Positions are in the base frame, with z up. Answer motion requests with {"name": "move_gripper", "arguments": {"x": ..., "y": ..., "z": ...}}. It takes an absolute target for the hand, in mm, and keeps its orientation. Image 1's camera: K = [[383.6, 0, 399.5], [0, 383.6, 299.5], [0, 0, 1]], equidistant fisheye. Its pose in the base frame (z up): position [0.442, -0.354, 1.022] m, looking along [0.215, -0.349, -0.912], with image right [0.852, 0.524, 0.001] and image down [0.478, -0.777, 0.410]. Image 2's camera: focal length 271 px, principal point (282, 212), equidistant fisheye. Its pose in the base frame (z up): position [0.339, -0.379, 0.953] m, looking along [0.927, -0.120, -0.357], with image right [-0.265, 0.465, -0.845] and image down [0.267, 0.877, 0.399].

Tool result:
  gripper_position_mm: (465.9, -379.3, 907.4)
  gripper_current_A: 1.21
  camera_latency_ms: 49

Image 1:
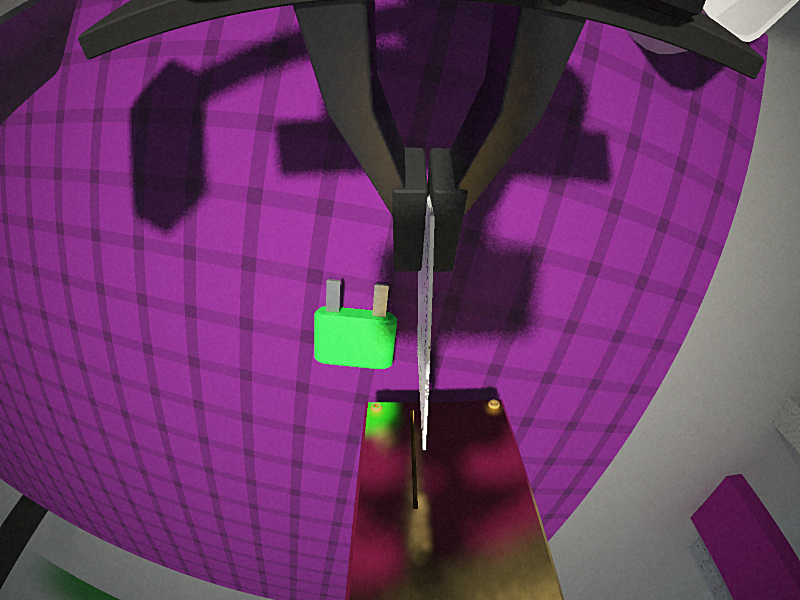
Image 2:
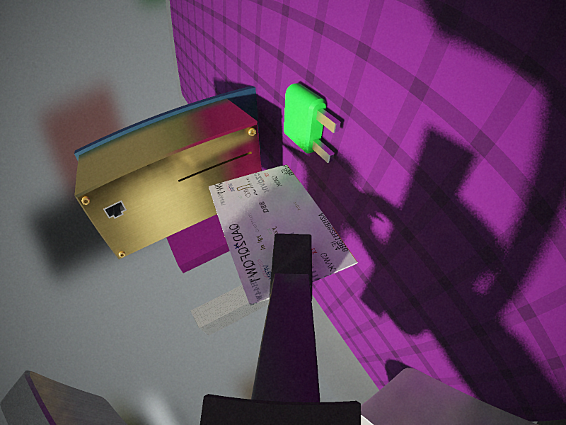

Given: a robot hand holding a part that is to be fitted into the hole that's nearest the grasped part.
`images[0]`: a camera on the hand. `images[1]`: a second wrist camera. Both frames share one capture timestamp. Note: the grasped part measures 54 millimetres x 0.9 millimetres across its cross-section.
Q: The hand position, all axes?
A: (465.9, -379.3, 907.4)
